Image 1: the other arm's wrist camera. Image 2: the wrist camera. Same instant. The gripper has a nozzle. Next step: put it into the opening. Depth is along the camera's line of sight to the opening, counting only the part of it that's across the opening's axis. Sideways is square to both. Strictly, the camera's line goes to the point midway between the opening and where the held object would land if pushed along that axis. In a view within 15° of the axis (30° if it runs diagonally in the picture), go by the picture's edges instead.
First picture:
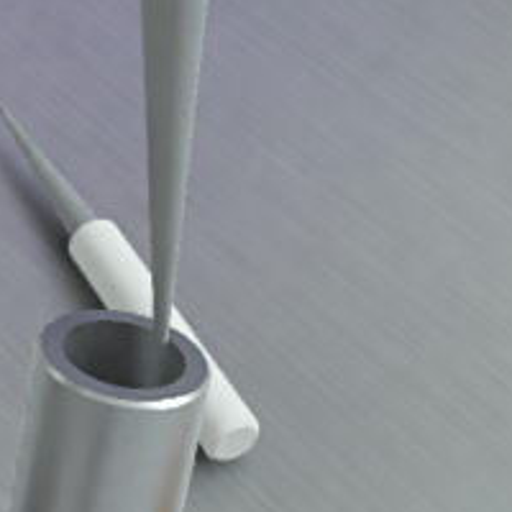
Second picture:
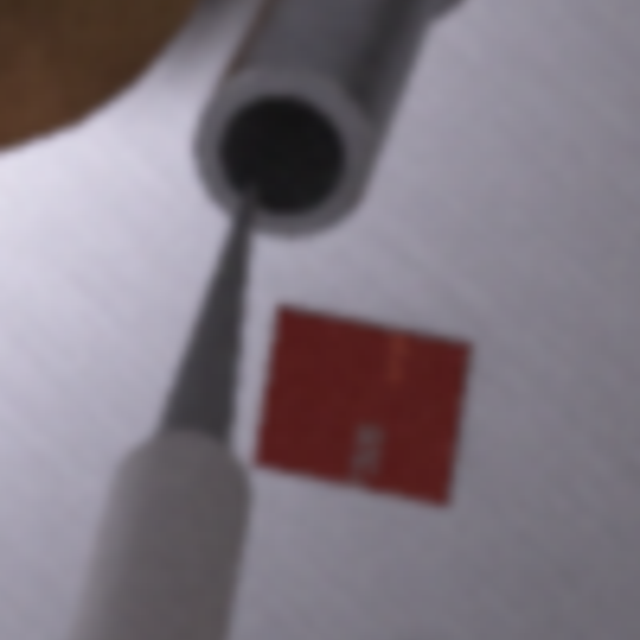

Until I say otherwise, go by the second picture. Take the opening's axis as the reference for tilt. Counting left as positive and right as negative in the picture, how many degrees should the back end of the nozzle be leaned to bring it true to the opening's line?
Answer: 7°
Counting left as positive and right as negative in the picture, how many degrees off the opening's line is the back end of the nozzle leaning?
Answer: -7°
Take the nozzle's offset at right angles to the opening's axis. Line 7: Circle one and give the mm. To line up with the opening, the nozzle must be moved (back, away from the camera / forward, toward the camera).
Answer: Forward, toward the camera, 4.0 mm
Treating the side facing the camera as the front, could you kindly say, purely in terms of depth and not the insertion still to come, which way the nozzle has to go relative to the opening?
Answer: Toward the front
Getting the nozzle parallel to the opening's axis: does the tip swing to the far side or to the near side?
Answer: near side
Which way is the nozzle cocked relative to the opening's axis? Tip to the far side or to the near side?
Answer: far side
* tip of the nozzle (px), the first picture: [160, 341]
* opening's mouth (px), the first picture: [123, 353]
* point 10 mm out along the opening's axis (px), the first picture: [142, 254]
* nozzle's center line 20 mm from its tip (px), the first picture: [168, 135]
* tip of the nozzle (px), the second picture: [249, 191]
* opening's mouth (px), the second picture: [282, 155]
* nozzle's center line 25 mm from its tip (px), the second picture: [210, 366]
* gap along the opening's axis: 0.2 mm
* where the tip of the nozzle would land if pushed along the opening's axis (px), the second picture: [250, 189]
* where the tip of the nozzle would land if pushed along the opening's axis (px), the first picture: [160, 343]
